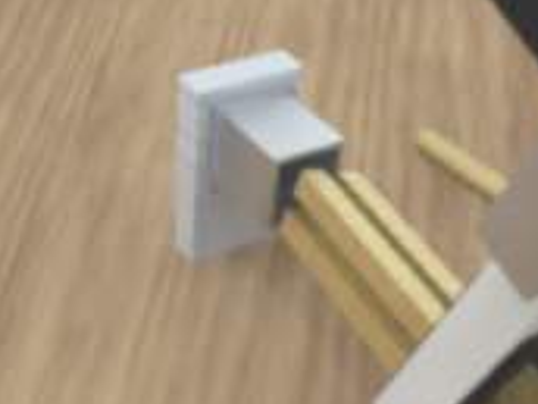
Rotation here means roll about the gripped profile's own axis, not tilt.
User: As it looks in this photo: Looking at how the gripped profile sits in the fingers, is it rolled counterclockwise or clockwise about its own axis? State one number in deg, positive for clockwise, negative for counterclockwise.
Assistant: 14

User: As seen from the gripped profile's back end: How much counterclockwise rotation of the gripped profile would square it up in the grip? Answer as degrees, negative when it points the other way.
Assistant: 14

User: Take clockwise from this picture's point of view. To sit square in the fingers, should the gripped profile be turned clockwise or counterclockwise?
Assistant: counterclockwise

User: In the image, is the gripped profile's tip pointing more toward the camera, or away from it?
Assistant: away
